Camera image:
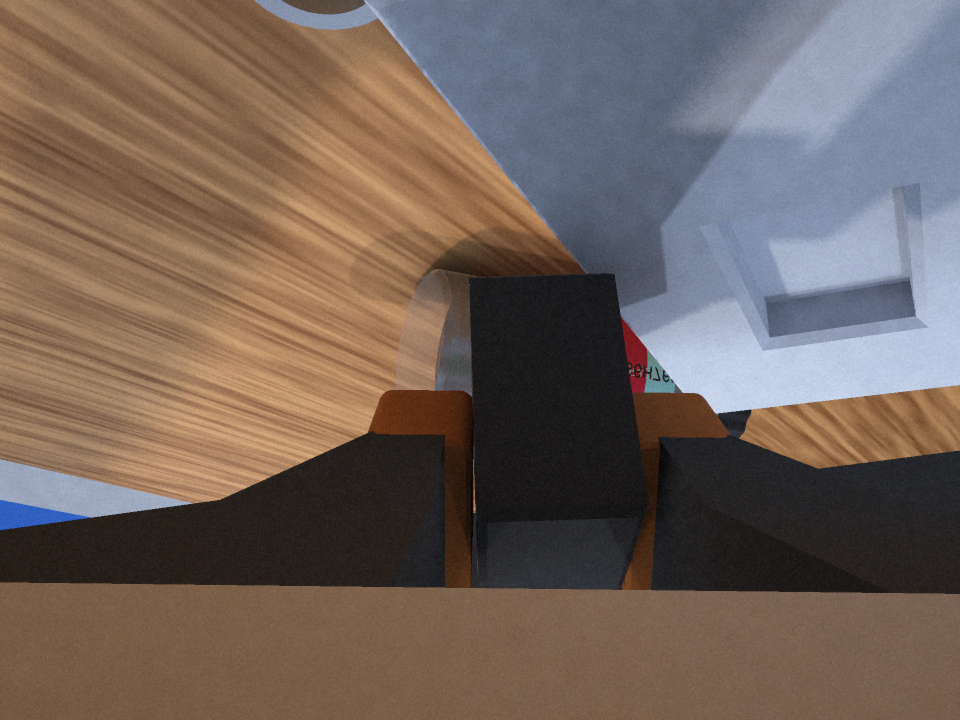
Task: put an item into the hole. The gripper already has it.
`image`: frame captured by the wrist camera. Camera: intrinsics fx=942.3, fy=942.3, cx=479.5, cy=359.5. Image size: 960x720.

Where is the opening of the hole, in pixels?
(826, 282)

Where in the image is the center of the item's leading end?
(534, 357)

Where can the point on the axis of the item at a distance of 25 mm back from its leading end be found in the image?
(551, 566)

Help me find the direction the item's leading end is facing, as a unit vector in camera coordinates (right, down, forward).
[-0.03, -0.82, 0.57]

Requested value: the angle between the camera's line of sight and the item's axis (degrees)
55°

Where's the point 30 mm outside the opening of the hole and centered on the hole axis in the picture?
(863, 567)

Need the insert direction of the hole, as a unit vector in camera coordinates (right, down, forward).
[0.01, -0.93, 0.36]

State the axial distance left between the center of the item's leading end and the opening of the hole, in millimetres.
5.6 mm

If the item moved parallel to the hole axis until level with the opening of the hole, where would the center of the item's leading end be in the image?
(534, 311)

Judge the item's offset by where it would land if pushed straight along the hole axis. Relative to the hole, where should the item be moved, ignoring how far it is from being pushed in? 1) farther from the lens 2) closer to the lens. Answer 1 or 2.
2

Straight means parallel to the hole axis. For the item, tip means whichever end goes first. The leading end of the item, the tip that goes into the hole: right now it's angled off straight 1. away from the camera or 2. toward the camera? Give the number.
1

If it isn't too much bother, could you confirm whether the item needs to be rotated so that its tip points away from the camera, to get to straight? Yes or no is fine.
No

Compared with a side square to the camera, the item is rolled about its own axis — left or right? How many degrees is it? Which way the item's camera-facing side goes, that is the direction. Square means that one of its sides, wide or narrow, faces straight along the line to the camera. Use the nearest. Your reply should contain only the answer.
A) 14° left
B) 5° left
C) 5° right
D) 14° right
C

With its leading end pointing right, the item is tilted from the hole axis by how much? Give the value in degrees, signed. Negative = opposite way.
-6

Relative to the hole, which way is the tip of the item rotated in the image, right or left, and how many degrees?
Left, 6 degrees

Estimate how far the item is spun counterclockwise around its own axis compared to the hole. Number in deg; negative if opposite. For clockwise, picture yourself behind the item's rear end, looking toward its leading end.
-25

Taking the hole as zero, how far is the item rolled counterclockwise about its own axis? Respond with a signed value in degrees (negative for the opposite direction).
-25
